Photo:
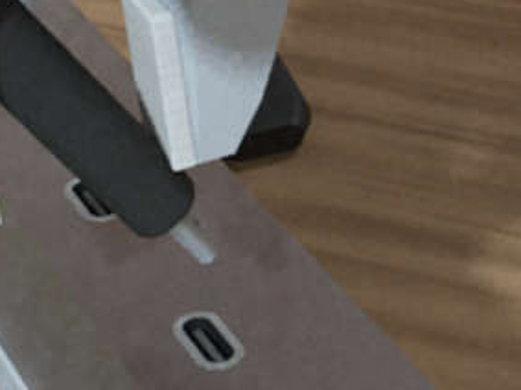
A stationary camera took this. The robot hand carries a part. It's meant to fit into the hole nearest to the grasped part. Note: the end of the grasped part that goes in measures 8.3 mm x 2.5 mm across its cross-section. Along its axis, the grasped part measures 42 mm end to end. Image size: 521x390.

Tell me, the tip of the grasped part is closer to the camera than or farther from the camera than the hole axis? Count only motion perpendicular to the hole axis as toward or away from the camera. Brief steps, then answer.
Leading end at (200,241), hole at (208,339)
Gap along the axis ≈ 11.6 mm
Pushed straight in, it lands at (214,333)
Its miss has a component of 5.5 px farther from the camera
Scale that way ≈ 5.56 px/mm
Offset = 5.5 / 5.56 = 1.0 mm
=> Farther
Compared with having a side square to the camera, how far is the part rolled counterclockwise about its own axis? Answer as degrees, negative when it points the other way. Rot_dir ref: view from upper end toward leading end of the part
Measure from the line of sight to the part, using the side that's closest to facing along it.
-6
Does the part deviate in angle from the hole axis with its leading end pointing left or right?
Right
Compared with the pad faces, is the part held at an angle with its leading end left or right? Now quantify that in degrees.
Right, 30 degrees
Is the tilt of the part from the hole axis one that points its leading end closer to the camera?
No
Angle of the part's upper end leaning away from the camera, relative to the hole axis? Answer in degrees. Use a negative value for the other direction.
-9
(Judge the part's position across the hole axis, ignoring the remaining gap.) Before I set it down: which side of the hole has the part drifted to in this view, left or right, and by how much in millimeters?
Right, 0.8 millimeters
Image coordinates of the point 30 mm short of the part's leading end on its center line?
(15,57)
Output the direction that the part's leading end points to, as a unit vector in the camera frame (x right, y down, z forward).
[0.54, 0.61, 0.58]
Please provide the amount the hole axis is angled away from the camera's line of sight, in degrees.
55 degrees
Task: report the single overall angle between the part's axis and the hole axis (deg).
30 degrees
